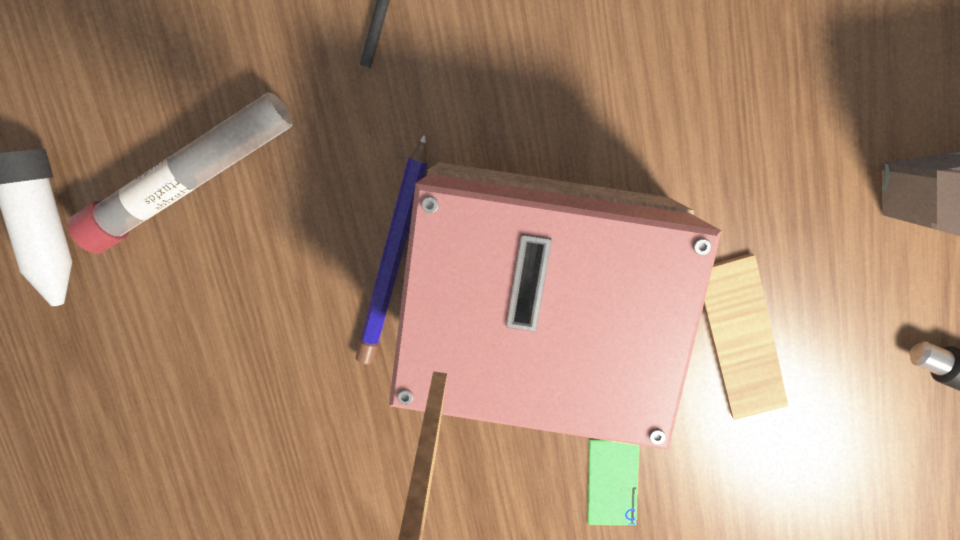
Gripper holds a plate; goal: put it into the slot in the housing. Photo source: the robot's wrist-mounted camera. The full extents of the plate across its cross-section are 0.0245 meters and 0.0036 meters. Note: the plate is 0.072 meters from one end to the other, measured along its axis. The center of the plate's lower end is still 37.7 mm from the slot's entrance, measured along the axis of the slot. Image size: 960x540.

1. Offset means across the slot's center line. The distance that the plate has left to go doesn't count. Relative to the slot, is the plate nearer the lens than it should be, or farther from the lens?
Farther
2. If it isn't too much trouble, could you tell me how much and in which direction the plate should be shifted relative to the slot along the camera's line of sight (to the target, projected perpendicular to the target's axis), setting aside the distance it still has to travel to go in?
27.4 mm toward the camera
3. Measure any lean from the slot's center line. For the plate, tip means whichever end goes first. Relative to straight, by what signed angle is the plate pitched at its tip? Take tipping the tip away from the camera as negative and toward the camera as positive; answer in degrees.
+10°
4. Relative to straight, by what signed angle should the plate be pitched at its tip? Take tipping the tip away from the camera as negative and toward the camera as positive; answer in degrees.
-10°
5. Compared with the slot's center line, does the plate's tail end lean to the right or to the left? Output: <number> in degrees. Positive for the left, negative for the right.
-1
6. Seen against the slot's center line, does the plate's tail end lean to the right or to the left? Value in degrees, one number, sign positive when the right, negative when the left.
1
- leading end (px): (435, 410)
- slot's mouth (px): (528, 284)
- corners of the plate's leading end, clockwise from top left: (433, 370), (447, 372), (437, 447), (423, 445)
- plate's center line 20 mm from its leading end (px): (425, 462)
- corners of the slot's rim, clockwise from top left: (526, 242), (544, 245), (530, 325), (513, 322)
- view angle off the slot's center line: 15°
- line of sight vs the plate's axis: 38°
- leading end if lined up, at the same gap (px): (532, 323)
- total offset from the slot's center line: 35.2 mm
